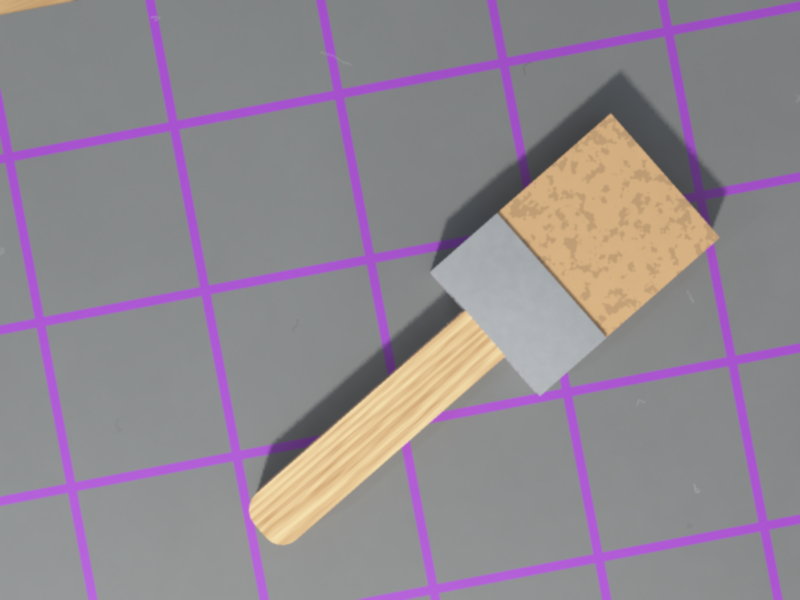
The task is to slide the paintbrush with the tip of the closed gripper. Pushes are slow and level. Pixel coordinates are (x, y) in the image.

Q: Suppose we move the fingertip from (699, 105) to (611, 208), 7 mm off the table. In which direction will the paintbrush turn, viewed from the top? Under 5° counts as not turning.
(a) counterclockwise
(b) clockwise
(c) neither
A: c
